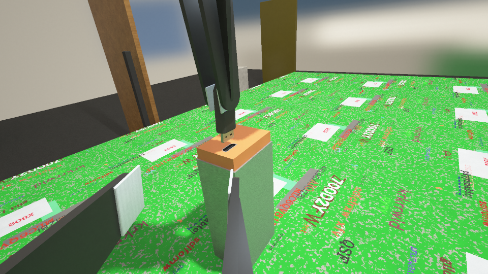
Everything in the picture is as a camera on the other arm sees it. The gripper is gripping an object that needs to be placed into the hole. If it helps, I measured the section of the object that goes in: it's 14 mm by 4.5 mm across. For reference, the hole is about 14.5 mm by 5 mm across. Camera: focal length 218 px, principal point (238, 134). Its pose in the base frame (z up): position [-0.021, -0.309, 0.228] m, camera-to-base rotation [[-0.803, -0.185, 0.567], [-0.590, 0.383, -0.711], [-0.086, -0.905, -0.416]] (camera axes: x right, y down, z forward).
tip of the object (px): (226, 139)
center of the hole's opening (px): (229, 147)
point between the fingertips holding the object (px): (224, 107)
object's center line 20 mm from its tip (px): (225, 117)
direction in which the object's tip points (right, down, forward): [0.04, 0.93, 0.38]
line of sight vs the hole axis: 62 deg
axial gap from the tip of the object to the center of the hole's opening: 7.0 mm
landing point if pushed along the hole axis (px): (227, 146)

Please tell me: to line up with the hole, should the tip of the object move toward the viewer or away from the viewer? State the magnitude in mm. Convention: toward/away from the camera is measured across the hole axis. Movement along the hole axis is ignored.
toward, 1.1 mm

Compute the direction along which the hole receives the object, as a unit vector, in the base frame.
[0.00, 0.00, -1.00]

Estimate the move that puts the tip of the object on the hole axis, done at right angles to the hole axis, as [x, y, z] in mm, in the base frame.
[-1.6, 0.1, 0.0]

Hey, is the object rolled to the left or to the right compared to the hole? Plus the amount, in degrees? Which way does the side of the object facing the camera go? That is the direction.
Hard to tell from this view: somewhere between 23 deg left and 6 deg right. A closer look or another angle would help.

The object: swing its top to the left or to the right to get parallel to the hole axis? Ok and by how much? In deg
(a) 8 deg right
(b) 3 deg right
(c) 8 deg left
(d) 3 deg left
d

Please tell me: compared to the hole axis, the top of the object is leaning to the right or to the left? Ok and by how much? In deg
right, 3 deg

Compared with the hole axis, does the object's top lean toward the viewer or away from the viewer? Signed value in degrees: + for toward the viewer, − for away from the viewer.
-2
